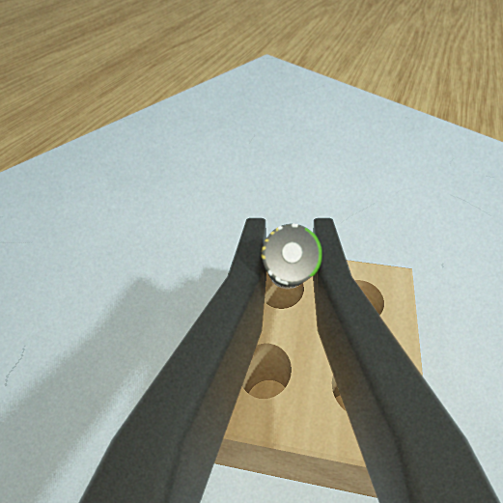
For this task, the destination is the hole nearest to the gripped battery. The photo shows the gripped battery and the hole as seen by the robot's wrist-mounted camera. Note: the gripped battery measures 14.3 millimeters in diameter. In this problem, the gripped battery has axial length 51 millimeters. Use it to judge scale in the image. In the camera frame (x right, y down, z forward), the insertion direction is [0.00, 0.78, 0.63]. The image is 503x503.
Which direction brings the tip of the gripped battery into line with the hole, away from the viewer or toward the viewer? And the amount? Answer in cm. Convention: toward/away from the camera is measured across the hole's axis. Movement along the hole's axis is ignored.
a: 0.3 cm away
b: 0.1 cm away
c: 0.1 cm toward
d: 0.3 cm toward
d

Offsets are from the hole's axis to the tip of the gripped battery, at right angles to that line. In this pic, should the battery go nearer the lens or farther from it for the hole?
Nearer

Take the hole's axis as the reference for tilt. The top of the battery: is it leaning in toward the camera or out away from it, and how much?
In toward the camera, 31.6 degrees

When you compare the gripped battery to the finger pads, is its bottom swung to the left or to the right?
left
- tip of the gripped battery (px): [287, 268]
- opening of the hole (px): [281, 288]
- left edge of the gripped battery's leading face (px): [267, 268]
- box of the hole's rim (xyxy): [259, 269, 304, 308]
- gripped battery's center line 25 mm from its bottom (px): [289, 262]
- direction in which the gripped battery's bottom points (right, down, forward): [-0.03, 0.33, 0.94]
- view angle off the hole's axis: 32.9 deg
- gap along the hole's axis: 0.8 cm
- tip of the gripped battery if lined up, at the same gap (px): [281, 275]
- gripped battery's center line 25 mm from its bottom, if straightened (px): [287, 221]
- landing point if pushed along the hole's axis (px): [287, 281]
